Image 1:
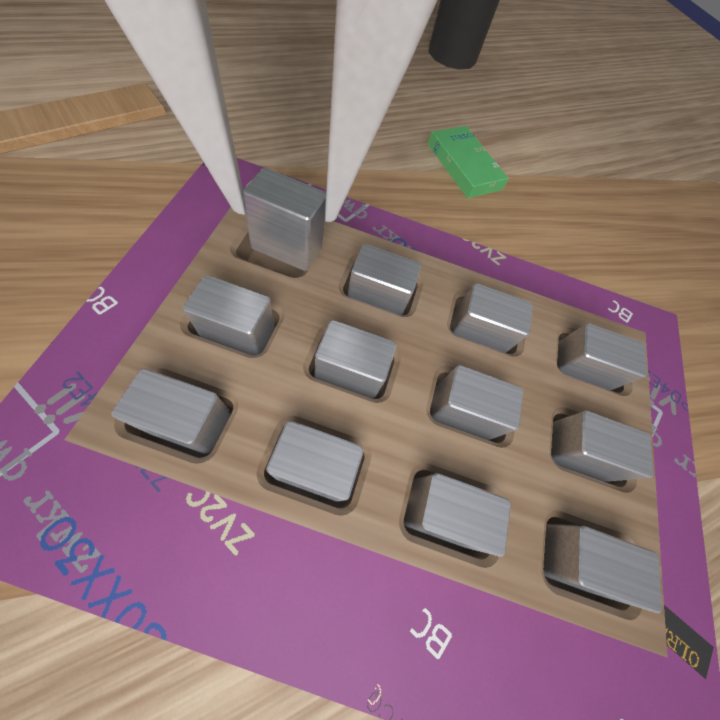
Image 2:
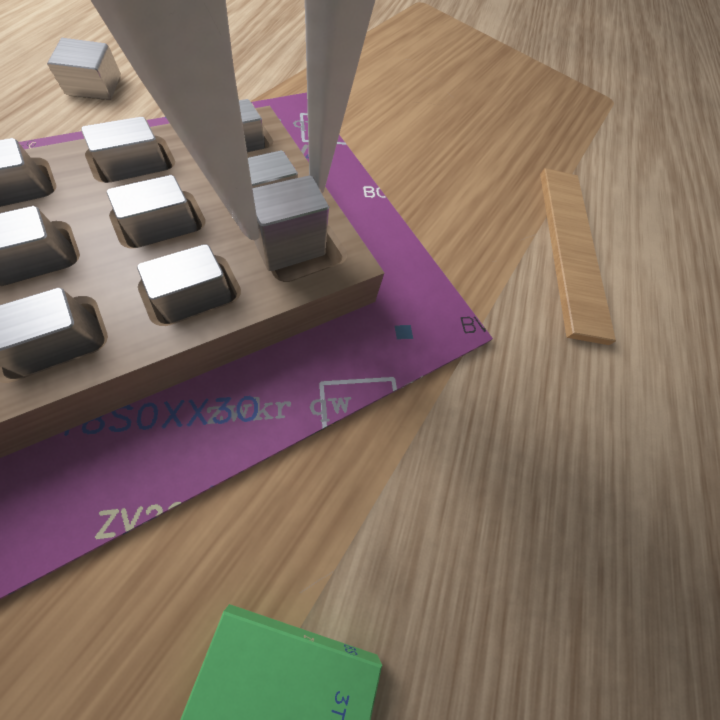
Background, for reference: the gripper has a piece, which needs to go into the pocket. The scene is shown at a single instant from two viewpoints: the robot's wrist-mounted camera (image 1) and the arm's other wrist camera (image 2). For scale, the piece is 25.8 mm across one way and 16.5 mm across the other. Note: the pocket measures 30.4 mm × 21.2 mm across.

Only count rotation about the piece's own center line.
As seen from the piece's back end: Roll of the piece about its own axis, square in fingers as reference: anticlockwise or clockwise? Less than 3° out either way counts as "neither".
Clockwise
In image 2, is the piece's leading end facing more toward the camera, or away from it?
Away
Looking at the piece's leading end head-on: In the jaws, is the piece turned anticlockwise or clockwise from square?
Anticlockwise
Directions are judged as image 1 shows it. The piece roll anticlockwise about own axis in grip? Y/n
No
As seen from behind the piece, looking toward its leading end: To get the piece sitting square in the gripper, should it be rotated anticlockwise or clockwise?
Anticlockwise
